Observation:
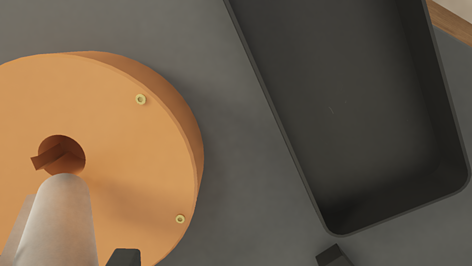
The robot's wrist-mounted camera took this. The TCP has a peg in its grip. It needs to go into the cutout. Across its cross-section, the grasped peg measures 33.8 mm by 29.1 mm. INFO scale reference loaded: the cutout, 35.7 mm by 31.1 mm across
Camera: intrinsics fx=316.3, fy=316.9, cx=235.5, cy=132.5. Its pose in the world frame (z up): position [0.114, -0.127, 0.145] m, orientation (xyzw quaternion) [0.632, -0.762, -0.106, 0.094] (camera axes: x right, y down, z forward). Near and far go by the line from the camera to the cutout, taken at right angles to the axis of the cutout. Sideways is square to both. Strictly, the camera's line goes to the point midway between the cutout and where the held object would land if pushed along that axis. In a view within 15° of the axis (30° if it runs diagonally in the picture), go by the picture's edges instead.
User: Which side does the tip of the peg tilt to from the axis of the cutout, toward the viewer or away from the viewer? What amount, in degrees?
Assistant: away, 25°
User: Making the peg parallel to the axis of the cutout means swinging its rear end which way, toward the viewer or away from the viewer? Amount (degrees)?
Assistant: away, 25°
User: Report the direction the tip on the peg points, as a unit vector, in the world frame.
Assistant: [-0.03, 0.45, -0.89]
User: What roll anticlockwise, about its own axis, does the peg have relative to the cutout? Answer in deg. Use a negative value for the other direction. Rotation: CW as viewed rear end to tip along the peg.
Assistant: -15
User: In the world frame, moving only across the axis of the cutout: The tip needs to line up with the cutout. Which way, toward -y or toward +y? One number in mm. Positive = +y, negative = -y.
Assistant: +2.6
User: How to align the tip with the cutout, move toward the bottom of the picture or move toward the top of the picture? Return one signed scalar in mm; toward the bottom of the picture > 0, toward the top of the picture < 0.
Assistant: -19.6
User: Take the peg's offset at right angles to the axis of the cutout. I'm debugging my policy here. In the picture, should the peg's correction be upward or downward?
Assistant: Upward
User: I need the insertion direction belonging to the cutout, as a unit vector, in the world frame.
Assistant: [0.00, 0.00, -1.00]
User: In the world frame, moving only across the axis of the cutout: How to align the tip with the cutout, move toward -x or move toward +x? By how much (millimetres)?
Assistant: +x, 20.6 mm
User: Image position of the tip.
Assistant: (63, 195)
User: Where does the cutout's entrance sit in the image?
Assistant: (61, 157)
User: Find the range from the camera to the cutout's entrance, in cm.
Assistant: 23.8 cm
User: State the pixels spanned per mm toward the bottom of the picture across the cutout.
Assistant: 1.6
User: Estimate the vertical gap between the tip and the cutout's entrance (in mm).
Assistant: 15.7 mm
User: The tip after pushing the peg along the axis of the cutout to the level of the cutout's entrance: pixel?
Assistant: (75, 184)
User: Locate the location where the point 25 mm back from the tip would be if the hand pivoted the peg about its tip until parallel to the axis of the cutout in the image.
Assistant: (40, 217)
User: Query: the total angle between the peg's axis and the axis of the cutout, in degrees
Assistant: 27°
